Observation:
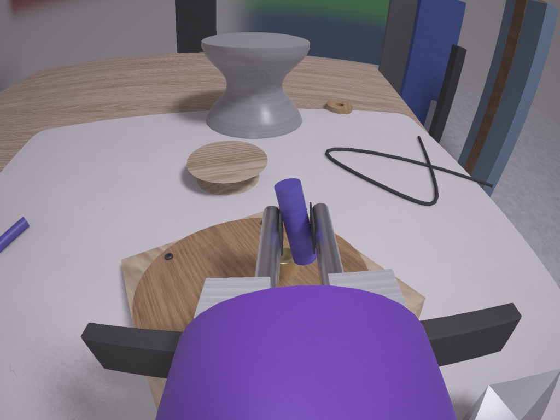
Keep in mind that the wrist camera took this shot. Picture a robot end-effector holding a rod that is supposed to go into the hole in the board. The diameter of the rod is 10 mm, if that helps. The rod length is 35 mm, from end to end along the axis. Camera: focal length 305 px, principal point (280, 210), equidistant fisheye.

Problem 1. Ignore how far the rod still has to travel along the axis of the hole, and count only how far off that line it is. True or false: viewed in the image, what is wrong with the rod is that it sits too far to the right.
True

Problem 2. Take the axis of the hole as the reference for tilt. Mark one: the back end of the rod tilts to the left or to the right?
left

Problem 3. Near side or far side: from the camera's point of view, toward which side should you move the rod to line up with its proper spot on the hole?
Far side

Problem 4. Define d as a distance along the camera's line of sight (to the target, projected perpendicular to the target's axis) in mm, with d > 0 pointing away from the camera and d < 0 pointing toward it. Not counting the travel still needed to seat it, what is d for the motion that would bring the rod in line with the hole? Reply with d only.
14.0

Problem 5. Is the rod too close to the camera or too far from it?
Too close
